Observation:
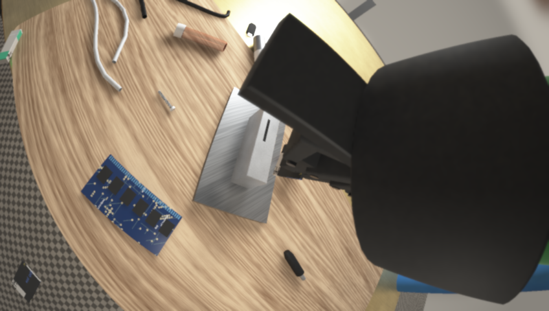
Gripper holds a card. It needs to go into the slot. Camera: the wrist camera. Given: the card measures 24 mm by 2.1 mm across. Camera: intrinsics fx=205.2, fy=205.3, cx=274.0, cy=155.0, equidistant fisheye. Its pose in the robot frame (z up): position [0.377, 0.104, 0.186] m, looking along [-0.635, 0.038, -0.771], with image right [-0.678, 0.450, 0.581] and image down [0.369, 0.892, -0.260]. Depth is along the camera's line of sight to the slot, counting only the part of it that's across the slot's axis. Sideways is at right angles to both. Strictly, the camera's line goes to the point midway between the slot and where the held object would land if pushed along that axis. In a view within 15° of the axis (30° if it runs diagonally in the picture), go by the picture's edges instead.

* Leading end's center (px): (279,159)
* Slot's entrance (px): (266,130)
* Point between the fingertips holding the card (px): (297,162)
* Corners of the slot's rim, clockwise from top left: (268,118), (270,120), (265,141), (262,140)
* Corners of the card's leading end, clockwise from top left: (284,144), (286,145), (274,175), (272,174)
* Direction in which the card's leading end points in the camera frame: [-0.51, 0.00, 0.86]
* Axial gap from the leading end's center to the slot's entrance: 3.18 cm
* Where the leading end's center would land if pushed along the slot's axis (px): (256,168)
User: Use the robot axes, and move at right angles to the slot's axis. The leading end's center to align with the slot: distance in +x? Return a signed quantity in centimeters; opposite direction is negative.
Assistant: -2.93
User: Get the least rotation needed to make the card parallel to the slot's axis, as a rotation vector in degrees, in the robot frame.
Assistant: [12, -12, 0]
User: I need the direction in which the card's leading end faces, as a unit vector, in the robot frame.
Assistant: [-0.20, -0.20, -0.96]
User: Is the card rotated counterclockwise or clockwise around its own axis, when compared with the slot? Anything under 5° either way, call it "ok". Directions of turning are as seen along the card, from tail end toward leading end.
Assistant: ok
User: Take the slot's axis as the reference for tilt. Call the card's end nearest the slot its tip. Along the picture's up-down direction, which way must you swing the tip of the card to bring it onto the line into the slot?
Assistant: Downward
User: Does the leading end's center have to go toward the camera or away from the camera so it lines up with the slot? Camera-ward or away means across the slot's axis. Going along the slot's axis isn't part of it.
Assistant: Away
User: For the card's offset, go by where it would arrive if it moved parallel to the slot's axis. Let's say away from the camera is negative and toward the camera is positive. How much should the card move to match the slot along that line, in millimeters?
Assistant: -30.2 mm
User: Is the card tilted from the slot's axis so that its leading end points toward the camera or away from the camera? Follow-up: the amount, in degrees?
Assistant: Away, 12°
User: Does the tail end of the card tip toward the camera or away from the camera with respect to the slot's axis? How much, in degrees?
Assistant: Toward, 12°
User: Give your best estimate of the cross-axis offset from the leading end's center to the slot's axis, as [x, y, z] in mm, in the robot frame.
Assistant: [-29.3, -27.3, 0.0]
